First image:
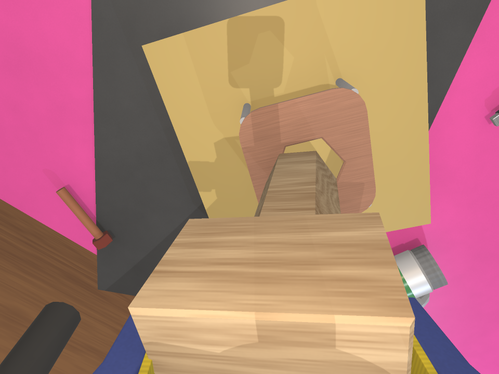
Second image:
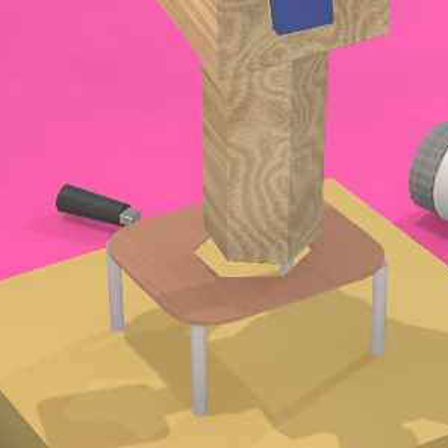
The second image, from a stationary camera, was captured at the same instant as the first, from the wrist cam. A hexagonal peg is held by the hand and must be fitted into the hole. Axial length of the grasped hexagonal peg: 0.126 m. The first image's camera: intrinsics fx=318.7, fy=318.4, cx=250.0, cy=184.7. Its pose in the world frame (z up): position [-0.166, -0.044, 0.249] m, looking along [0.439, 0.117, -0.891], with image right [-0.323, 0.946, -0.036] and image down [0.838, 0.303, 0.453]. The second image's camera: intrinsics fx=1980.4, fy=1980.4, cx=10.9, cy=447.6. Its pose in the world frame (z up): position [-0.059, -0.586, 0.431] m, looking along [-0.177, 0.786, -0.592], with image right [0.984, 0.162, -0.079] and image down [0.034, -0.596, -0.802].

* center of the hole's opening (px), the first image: (309, 170)
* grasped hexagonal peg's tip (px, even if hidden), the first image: (300, 180)
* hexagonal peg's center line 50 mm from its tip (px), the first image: (294, 226)
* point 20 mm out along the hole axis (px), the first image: (314, 185)
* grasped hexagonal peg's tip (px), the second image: (262, 232)
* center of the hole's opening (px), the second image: (252, 247)
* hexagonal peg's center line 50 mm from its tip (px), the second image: (263, 112)
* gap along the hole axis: 0.93 cm
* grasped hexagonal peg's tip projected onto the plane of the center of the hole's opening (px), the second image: (262, 255)
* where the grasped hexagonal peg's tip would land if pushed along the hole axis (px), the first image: (298, 173)

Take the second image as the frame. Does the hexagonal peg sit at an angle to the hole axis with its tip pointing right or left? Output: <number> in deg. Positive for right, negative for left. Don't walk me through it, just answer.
-1

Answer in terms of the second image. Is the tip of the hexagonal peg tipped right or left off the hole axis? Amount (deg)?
left, 1 degree

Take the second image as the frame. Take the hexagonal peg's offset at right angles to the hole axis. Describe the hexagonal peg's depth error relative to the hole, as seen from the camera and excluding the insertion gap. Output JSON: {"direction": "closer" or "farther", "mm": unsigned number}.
{"direction": "closer", "mm": 5.6}

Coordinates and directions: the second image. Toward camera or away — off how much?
5.6 mm toward the camera.

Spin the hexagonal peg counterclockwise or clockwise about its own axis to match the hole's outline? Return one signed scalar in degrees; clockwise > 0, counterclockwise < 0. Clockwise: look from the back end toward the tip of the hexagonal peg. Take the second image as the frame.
-6

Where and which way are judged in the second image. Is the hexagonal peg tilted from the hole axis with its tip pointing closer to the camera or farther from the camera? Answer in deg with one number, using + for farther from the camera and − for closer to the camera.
9

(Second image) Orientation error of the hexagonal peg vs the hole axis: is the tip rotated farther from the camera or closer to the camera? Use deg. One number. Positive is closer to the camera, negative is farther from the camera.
-9
